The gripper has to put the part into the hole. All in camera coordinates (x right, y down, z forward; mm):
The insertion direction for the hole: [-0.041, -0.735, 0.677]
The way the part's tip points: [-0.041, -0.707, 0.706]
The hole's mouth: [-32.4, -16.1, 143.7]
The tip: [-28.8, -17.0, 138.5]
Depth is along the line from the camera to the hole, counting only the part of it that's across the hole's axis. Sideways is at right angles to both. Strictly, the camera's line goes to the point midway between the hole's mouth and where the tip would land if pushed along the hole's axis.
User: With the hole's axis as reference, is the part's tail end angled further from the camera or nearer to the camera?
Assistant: nearer

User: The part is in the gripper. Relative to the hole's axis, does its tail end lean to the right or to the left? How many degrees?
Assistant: left, 1°

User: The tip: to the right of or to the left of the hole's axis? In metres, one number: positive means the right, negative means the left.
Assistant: 0.002

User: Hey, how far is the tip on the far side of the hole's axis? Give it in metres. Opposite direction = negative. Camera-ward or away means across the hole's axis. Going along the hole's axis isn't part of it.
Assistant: -0.005
